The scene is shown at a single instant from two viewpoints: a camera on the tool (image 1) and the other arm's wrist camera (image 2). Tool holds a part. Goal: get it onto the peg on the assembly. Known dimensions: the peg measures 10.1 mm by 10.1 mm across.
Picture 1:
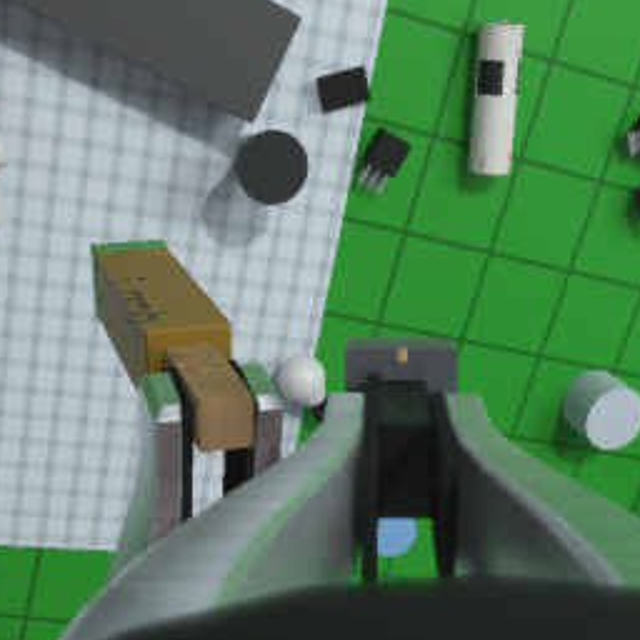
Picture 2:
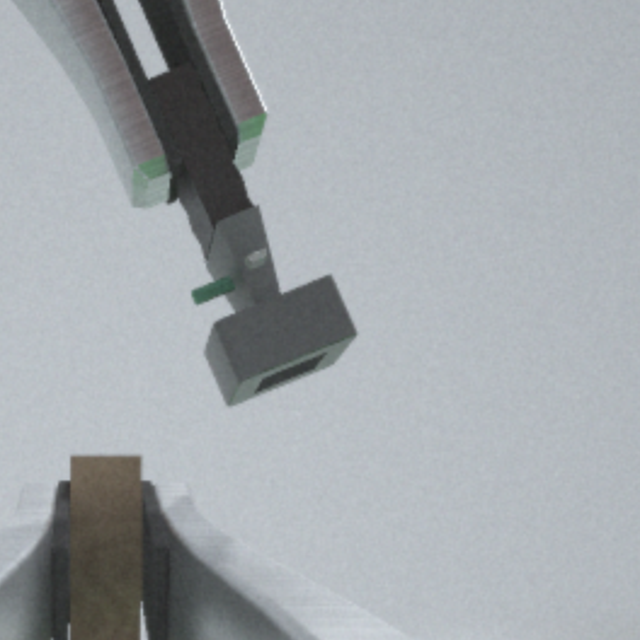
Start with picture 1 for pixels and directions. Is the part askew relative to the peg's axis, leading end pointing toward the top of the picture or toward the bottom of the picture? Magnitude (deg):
9.1 deg down
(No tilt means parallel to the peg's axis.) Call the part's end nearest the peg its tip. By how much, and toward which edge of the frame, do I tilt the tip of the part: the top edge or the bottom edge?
9.1° toward the top edge
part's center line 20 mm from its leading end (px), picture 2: (238, 256)
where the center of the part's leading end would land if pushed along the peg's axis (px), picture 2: (288, 456)
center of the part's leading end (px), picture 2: (289, 373)
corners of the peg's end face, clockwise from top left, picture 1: (198, 401), (253, 395), (254, 446), (200, 453)
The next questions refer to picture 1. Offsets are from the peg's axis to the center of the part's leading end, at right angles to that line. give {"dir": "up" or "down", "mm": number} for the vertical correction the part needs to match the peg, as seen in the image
{"dir": "down", "mm": 7.3}
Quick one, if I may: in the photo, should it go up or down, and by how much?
Down, 7.3 mm
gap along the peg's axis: 12.7 mm
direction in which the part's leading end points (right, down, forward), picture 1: [0.03, -0.28, 0.96]
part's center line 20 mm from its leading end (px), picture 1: (402, 418)
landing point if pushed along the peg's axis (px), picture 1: (374, 366)
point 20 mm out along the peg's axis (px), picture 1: (257, 469)
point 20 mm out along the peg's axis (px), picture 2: (104, 318)
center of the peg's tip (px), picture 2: (105, 456)
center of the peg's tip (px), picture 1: (226, 424)
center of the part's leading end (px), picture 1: (400, 390)
